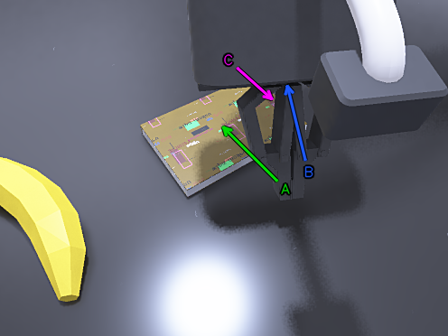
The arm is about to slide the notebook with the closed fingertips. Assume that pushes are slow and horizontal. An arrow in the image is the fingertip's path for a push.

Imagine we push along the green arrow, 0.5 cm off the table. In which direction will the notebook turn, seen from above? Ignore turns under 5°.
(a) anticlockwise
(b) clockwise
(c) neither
c
